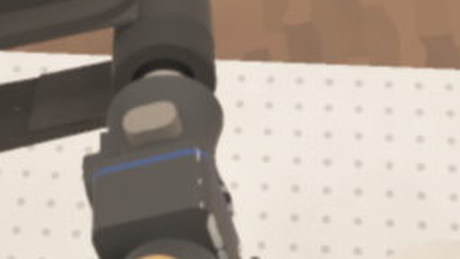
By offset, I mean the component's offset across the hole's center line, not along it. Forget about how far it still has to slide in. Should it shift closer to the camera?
No
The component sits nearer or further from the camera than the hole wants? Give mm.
Nearer, 2.2 mm.
